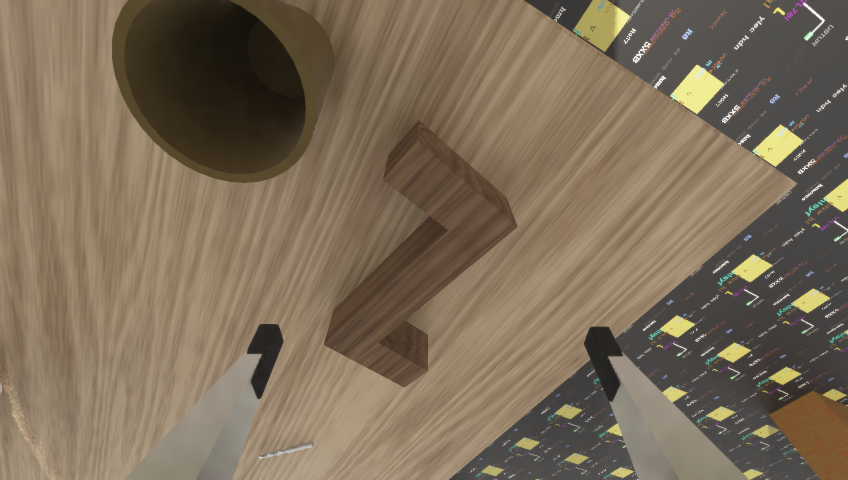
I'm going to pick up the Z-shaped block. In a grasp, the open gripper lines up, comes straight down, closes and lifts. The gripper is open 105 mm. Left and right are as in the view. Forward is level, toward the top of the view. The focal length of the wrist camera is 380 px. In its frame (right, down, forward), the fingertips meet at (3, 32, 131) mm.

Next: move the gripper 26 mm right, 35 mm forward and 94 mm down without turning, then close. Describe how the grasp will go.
A finger catches its edge, and pushes it aside.
